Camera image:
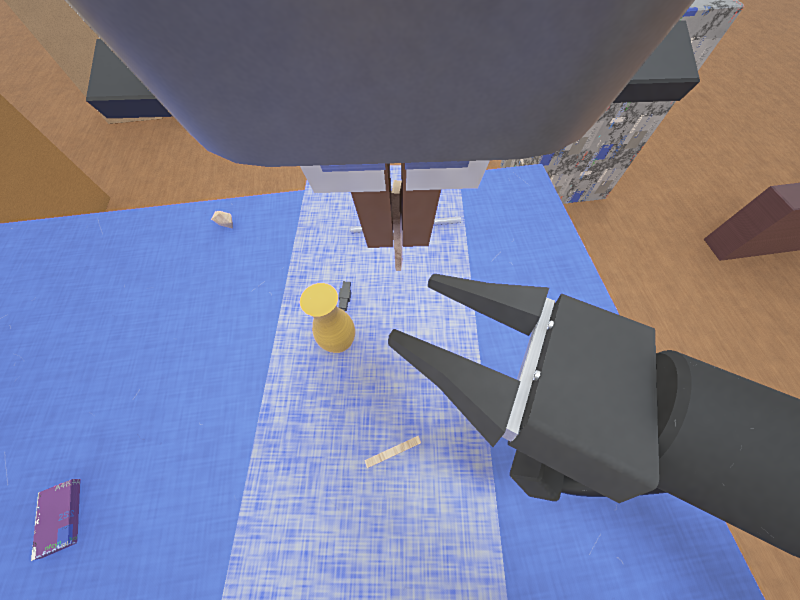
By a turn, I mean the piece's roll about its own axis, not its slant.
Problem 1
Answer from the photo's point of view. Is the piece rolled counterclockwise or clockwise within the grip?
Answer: clockwise
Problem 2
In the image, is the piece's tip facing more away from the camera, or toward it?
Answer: away
